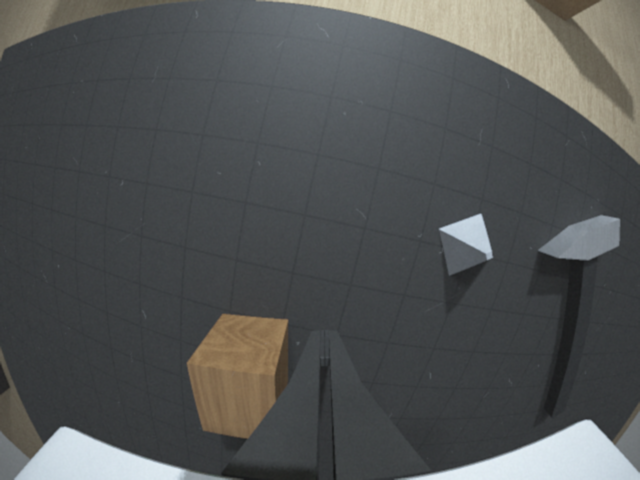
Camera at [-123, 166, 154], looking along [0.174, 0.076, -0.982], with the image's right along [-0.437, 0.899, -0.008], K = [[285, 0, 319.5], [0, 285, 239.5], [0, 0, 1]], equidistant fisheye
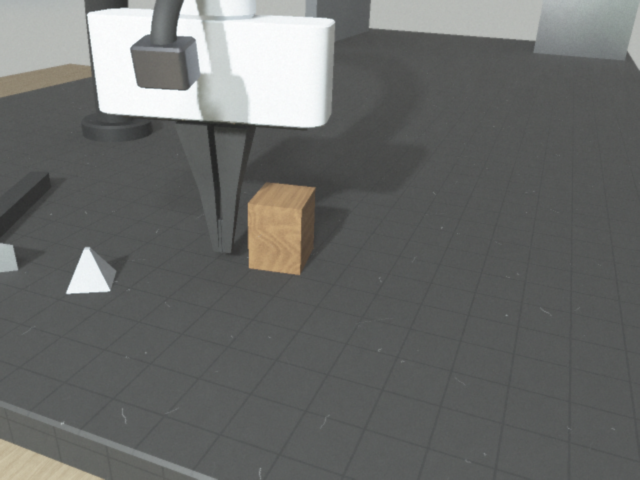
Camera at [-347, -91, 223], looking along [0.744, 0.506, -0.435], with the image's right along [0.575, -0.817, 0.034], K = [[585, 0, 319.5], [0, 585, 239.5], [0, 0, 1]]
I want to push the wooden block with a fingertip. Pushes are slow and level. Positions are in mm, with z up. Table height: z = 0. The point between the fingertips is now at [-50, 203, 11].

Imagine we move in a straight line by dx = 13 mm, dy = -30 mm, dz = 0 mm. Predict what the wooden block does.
It slides, and turns counterclockwise by about 30° (seen from above).

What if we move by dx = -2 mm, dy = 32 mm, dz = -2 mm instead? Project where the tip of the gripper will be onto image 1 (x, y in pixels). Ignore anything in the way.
[373, 348]

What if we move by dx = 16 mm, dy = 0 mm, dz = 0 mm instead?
[312, 354]

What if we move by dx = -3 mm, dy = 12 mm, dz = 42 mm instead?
[352, 383]
